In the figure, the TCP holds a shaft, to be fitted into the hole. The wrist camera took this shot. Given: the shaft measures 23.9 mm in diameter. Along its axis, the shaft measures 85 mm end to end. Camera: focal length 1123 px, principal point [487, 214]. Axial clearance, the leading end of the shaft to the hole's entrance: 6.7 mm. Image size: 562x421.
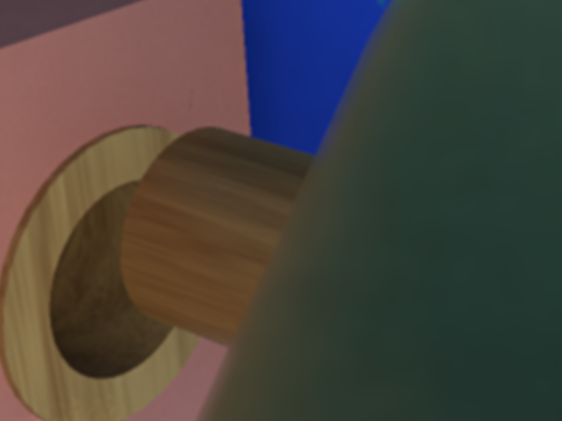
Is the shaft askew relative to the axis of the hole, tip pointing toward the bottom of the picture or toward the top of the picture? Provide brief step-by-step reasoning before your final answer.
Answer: Tip at [193, 224]
10 mm back along its center line: [261, 247]
If it were straight, that would be at [261, 244]
The difference has a component of 3.2 px toward the bottom of the picture
At about 8.69 px/mm, that's 3.2 / 8.69 = 0.4 mm
Its tail end leans asin(0.4 / 10) = 2° that way, so its tip points toward the top of the picture
Answer: Up
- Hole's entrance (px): [128, 279]
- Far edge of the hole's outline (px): [188, 295]
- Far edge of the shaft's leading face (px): [246, 243]
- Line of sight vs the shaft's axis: 54°
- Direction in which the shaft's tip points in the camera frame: [-0.89, -0.26, 0.38]
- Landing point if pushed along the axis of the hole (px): [149, 212]
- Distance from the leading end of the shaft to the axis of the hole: 8.5 mm
